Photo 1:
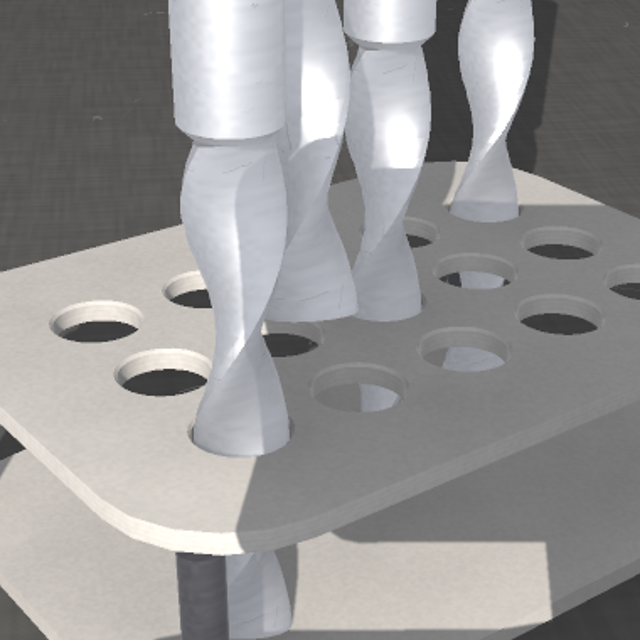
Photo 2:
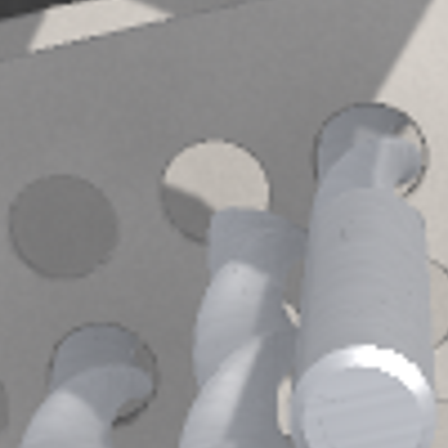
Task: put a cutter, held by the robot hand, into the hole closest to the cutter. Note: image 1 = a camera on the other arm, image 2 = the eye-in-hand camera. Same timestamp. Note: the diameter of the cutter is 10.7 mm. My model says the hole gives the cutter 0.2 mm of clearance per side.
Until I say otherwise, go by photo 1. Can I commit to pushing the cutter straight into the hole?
Not yet. Swing the cutter's tail end 3° right and 4° closer to the camera, pivoting on its leading end. Move the cutter 0.55 cm right and 0.07 cm farther from the camera. Then guide it straight in.
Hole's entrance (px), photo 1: [358, 386]
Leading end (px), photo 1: [310, 313]
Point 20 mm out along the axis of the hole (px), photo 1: [361, 224]
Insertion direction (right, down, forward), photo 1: [-0.01, 0.84, 0.55]
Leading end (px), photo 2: [262, 233]
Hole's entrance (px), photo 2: [214, 194]
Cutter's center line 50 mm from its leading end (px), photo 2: [245, 438]
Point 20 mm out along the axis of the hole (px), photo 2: [201, 244]
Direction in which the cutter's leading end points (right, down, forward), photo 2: [0.05, -0.35, 0.93]
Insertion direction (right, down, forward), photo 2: [0.07, -0.27, 0.96]
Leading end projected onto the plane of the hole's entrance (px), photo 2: [266, 210]
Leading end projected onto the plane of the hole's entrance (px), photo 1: [311, 388]

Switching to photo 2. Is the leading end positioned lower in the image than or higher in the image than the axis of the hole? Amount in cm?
Lower, 0.15 cm

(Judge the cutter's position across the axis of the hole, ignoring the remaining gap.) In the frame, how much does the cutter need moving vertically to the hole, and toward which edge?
1.5 mm, toward the top edge
